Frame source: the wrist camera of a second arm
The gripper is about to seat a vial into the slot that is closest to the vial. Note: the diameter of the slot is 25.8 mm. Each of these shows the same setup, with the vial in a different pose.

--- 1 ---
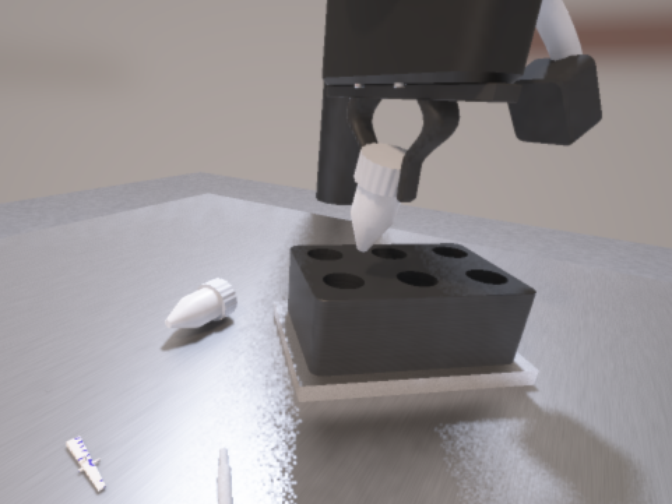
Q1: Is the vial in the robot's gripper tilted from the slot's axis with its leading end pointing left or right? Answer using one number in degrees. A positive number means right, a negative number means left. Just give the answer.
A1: -8

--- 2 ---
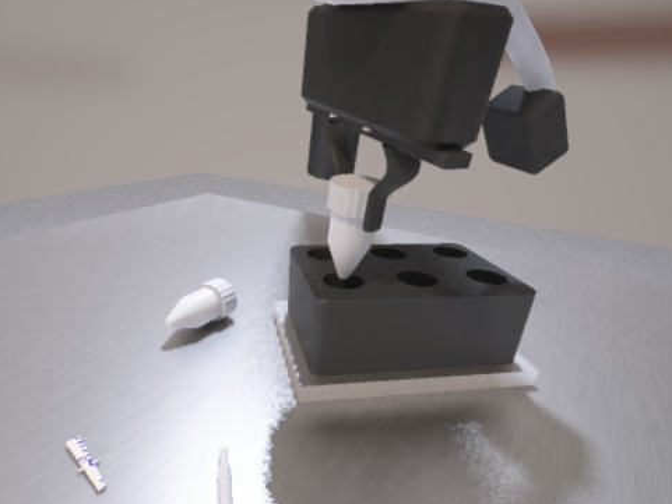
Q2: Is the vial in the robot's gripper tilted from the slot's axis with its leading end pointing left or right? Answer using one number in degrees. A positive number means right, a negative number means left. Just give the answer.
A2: -3

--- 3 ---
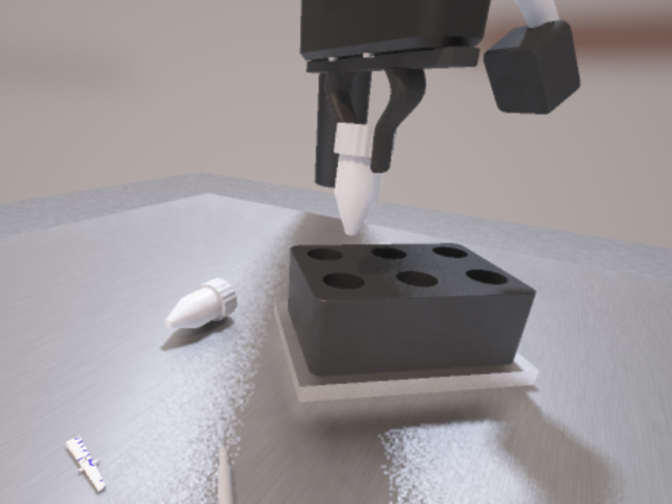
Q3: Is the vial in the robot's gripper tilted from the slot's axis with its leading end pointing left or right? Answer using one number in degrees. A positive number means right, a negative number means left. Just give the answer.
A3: -2

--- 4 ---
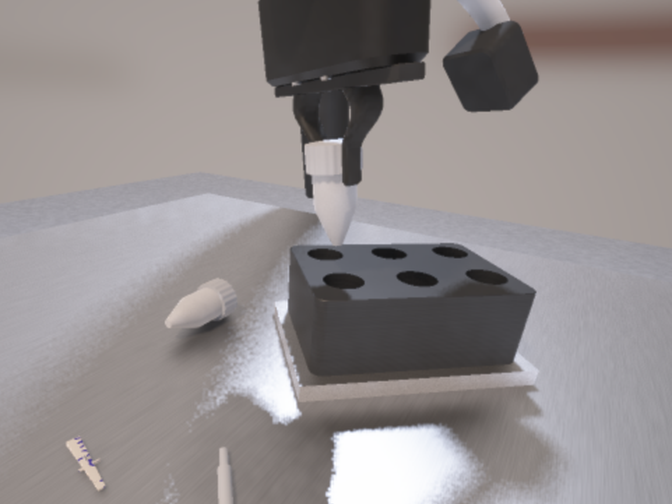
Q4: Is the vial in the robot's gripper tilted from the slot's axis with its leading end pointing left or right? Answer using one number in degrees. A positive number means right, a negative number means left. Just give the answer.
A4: 8

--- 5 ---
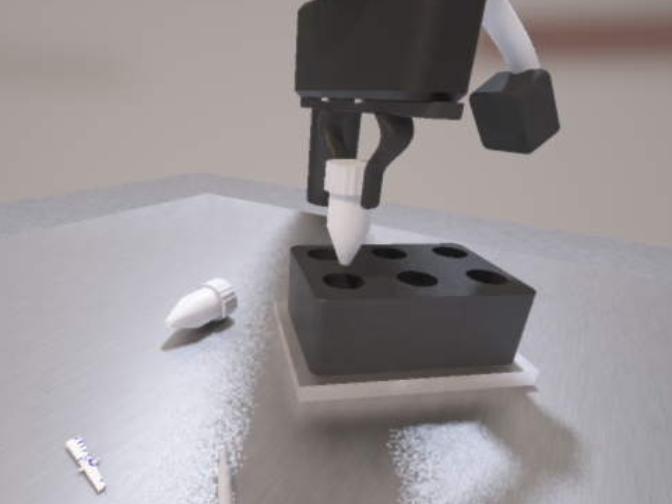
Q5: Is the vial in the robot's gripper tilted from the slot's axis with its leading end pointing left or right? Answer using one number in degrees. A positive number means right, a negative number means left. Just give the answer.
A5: 0

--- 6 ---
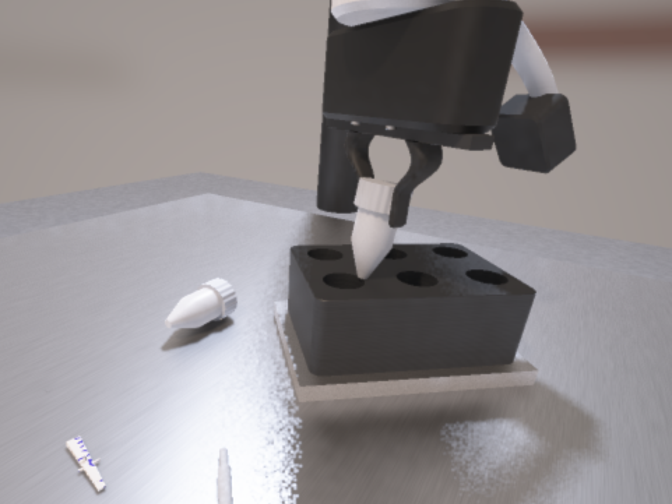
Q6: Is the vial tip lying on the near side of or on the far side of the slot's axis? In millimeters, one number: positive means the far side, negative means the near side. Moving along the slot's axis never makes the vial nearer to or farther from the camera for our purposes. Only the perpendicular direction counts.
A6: 7
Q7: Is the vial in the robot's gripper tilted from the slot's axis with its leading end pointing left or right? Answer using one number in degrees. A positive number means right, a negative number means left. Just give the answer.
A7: -7
